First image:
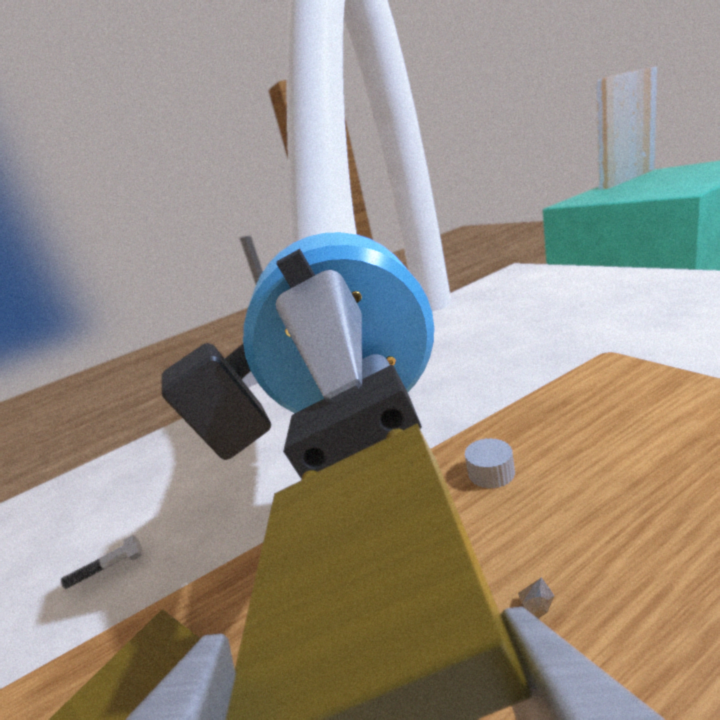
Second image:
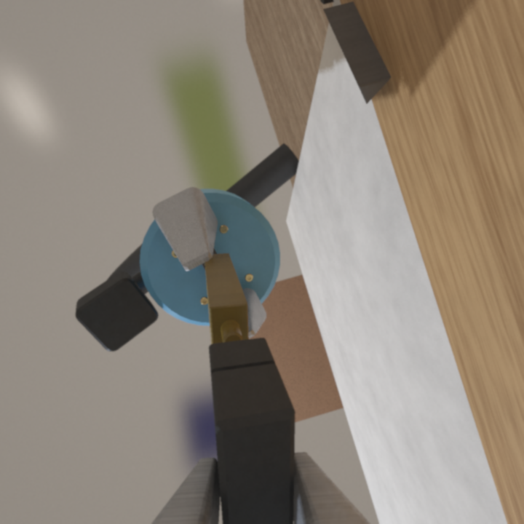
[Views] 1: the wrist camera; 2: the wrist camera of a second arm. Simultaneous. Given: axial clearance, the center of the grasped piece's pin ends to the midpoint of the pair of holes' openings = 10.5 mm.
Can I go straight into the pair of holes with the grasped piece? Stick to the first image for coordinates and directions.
Yes. It's lined up and straight, so guide it straight in.
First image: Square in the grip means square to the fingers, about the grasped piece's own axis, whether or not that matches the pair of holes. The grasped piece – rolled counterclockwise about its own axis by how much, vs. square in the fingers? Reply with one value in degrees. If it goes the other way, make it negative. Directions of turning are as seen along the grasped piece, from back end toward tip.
24
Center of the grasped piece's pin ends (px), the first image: (353, 457)
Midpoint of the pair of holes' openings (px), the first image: (352, 439)
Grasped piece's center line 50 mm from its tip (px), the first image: (366, 629)
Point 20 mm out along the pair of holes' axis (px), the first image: (355, 478)
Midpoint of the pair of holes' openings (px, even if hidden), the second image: (240, 408)
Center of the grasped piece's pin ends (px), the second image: (235, 381)
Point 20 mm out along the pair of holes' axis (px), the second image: (231, 361)
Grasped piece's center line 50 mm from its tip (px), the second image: (221, 306)
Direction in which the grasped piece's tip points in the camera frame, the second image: [0.20, 0.29, -0.94]
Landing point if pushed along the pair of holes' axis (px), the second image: (240, 408)
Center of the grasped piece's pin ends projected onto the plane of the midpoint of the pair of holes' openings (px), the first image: (352, 438)
